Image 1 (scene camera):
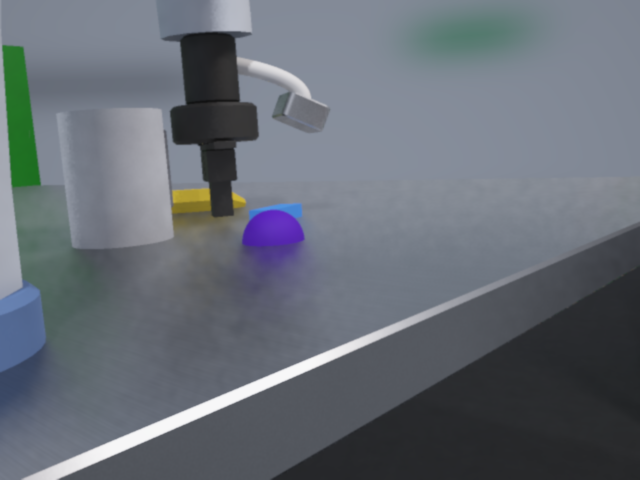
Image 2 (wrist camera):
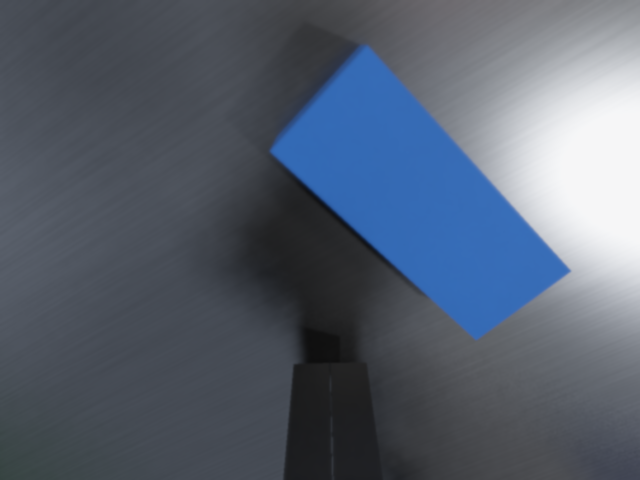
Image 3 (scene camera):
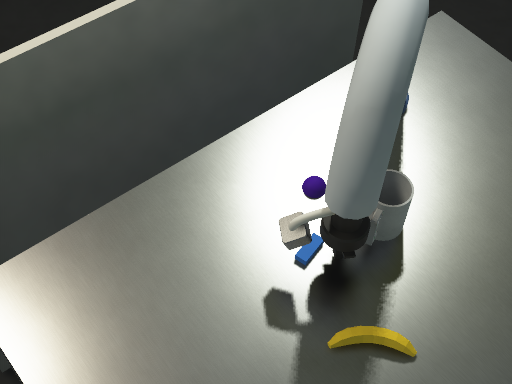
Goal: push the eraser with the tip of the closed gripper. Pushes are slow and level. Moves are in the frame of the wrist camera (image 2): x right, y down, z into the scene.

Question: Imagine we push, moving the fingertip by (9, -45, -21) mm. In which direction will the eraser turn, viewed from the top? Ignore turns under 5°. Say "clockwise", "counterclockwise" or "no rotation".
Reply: clockwise

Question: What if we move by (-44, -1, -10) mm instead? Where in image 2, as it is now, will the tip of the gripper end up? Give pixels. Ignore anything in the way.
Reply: (116, 403)
